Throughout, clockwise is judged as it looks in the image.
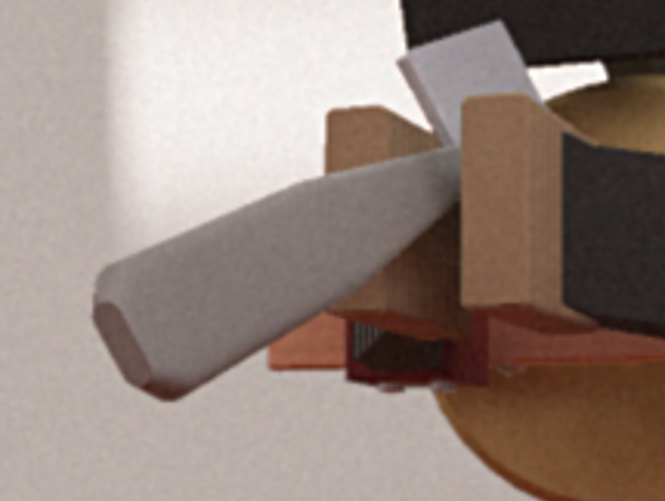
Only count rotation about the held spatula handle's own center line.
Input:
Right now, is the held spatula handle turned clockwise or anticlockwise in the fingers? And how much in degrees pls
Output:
Anticlockwise, 24°
